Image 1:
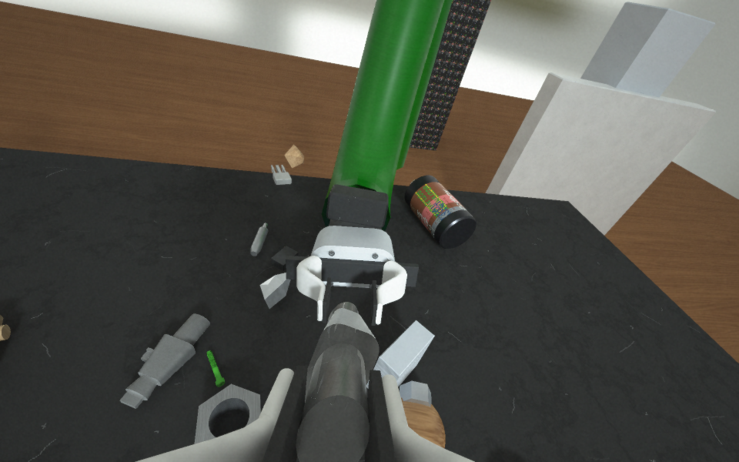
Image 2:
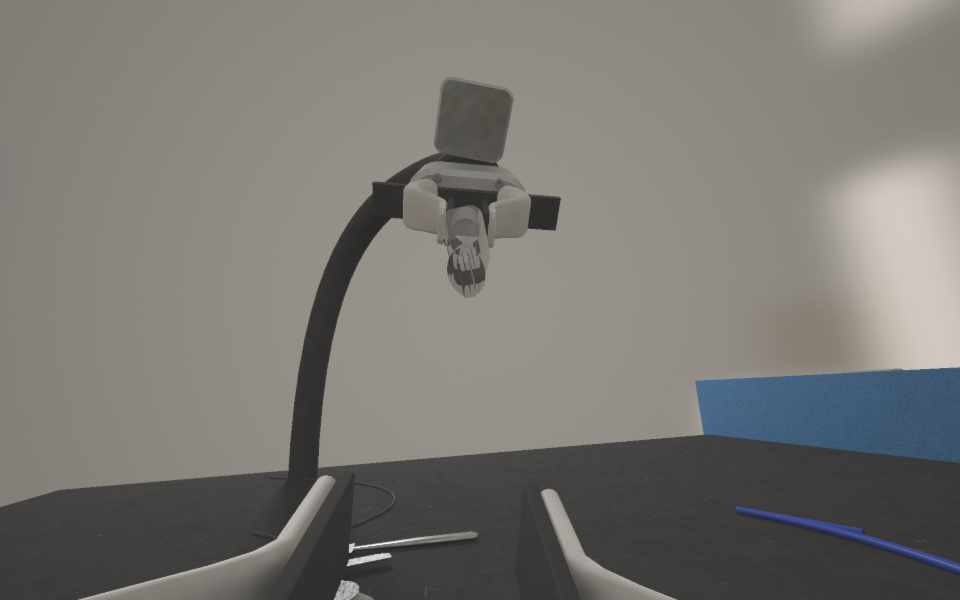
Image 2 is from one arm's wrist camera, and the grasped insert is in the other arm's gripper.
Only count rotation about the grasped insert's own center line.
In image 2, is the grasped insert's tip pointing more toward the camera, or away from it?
Toward

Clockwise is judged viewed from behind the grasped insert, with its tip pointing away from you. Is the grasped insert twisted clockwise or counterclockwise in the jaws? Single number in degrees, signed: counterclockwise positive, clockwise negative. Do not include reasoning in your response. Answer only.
-16
